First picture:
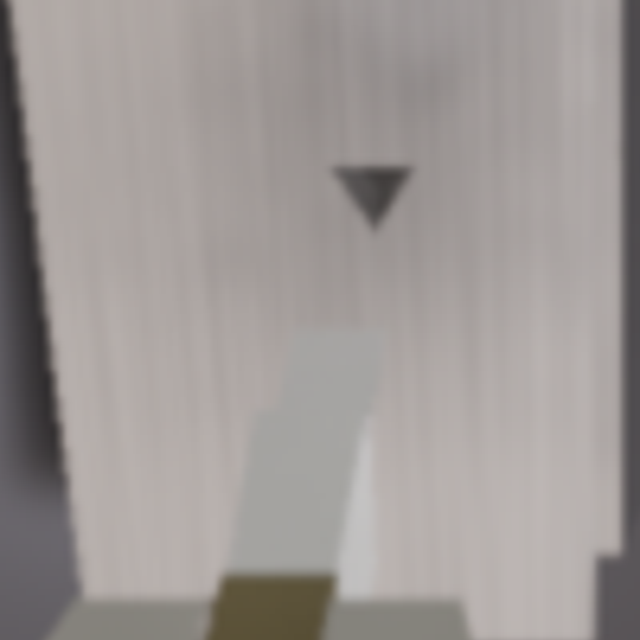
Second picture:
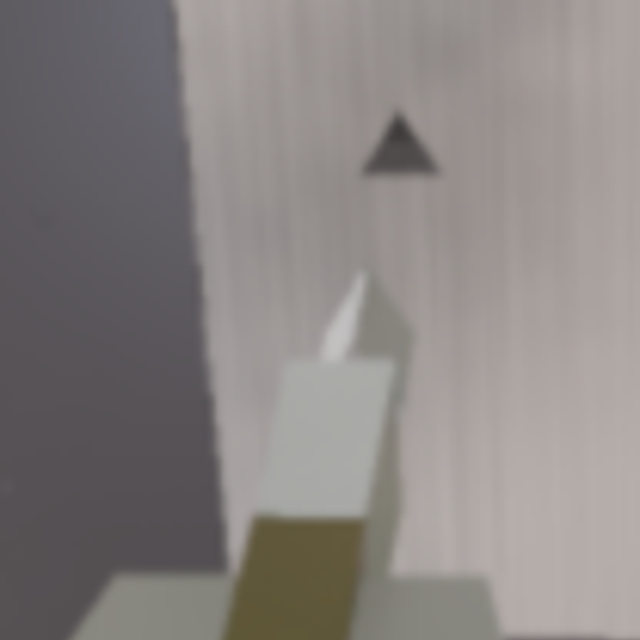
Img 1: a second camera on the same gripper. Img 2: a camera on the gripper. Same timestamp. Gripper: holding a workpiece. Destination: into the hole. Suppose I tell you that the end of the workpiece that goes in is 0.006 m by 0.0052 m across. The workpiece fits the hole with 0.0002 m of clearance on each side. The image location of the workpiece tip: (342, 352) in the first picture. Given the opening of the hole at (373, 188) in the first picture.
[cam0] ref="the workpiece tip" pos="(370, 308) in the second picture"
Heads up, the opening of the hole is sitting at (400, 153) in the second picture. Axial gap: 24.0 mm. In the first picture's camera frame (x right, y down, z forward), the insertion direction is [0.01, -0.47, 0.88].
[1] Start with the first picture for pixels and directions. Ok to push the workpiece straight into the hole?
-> Yes. It's lined up and straight, so guide it straight in.
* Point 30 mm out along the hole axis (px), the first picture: (333, 399)
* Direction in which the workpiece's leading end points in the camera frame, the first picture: [0.01, -0.47, 0.88]
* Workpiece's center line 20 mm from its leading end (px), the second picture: (338, 472)
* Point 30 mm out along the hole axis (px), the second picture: (361, 353)
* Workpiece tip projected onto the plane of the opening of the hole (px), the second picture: (400, 153)
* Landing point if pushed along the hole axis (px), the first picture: (373, 188)
